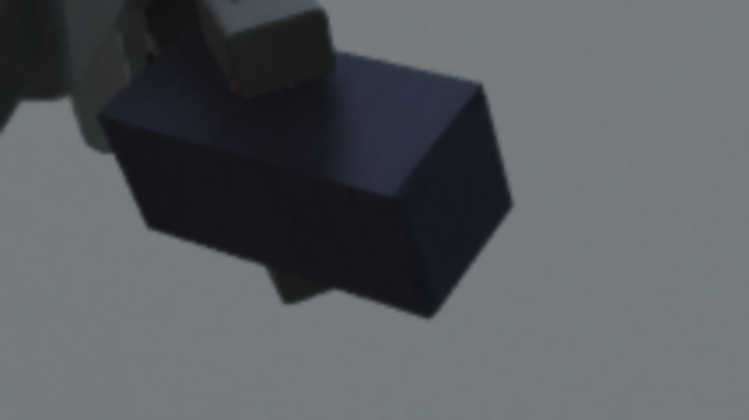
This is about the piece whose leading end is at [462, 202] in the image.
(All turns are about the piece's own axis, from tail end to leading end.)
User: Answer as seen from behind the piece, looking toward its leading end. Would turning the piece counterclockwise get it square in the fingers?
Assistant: Yes
